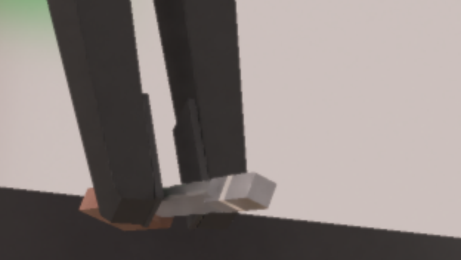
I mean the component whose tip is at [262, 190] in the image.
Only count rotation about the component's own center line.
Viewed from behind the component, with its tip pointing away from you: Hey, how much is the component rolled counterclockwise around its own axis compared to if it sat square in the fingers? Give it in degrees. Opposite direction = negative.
20

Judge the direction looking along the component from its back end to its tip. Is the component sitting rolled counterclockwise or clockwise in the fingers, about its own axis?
counterclockwise

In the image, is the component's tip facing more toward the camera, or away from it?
toward

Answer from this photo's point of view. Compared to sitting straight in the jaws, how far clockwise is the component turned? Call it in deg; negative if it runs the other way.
20
